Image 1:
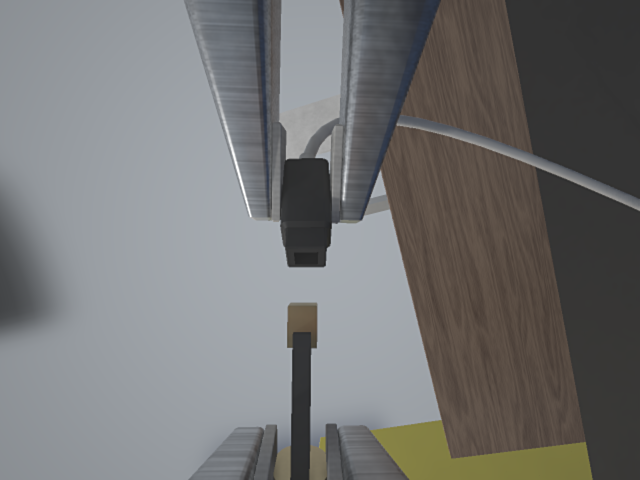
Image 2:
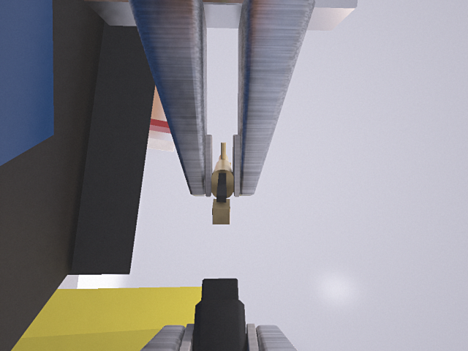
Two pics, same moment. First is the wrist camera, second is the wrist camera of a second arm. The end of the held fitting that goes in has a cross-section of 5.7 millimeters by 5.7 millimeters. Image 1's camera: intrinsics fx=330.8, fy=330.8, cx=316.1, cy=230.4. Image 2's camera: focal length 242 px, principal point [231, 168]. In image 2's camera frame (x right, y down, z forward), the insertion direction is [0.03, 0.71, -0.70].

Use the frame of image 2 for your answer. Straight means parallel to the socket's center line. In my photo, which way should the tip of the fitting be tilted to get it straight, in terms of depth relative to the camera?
Away from the camera
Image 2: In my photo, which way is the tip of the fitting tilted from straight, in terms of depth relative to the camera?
Toward the camera
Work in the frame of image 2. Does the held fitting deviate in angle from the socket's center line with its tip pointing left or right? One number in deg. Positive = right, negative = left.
-1
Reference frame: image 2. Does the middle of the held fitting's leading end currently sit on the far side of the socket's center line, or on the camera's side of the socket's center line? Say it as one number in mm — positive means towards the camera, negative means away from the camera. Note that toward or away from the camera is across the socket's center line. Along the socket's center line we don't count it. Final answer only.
10.9
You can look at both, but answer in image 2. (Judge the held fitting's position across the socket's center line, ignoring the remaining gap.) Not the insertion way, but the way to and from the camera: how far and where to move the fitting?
10.9 mm farther from the camera
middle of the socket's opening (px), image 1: [306, 258]
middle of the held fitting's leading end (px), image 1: [303, 304]
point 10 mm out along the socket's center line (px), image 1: [306, 294]
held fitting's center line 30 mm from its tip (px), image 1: [301, 464]
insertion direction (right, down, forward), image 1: [-0.01, -0.82, 0.57]
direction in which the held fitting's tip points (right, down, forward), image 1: [0.01, -0.99, 0.11]
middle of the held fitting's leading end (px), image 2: [221, 216]
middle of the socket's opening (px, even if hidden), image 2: [220, 284]
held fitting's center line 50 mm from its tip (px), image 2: [223, 171]
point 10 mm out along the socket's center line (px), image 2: [220, 252]
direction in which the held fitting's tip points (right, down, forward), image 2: [0.02, 0.28, -0.96]
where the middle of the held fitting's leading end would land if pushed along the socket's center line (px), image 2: [221, 269]
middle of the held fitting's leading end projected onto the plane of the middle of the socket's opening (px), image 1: [303, 234]
